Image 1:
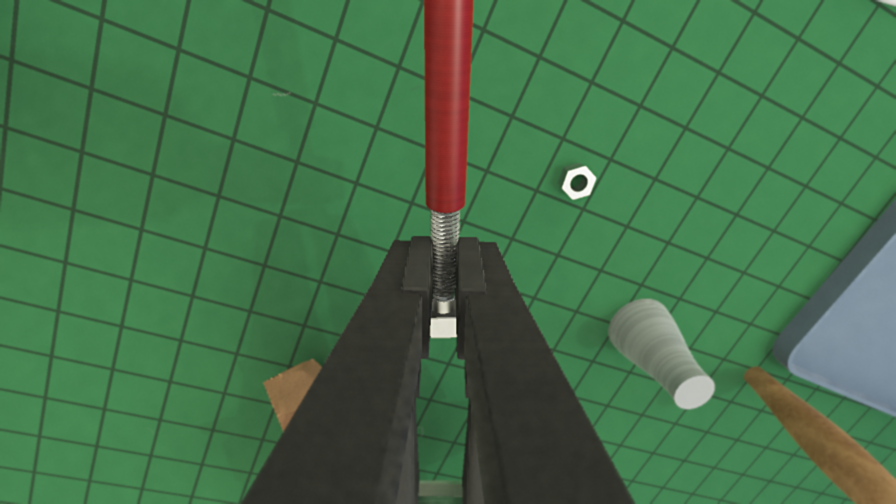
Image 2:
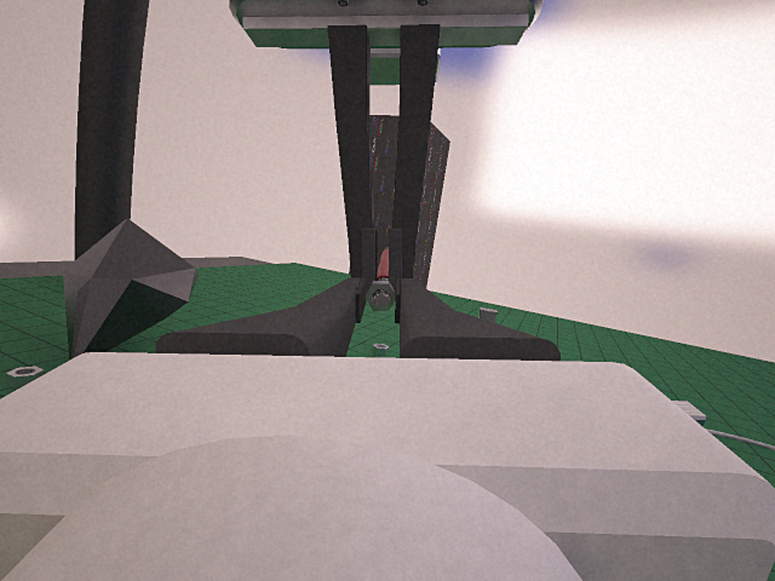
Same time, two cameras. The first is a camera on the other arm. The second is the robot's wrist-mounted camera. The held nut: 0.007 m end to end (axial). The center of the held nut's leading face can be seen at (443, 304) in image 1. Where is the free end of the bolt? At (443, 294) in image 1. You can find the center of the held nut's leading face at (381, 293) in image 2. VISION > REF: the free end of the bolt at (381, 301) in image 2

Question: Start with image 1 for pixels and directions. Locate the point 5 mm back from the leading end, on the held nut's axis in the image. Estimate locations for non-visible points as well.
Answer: (443, 318)

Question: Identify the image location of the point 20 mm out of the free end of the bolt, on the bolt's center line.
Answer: (442, 344)

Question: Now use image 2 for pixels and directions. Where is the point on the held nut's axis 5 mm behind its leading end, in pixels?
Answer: (380, 296)

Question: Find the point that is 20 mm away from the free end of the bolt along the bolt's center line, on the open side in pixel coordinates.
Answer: (378, 315)

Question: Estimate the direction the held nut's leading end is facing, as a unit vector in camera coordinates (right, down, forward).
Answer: [-0.01, -0.25, 0.97]

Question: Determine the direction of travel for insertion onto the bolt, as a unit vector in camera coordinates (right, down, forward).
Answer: [0.04, -0.29, 0.96]

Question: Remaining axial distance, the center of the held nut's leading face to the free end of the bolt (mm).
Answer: 1 mm

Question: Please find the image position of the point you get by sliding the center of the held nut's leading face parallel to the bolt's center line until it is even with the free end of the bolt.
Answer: (381, 293)

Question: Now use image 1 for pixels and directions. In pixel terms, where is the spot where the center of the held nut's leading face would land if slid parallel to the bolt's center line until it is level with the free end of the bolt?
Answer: (443, 302)

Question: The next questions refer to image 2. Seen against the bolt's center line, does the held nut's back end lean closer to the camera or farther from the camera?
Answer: Closer

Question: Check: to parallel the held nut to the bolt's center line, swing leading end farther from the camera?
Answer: No

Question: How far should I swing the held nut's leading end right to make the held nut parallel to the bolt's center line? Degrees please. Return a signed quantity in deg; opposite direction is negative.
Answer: 2

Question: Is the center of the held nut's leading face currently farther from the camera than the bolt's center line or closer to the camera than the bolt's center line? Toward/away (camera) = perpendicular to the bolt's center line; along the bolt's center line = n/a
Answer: Closer

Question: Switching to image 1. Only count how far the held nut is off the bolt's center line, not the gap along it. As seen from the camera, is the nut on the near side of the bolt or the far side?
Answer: near

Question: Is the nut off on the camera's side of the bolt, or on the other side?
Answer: the camera's side
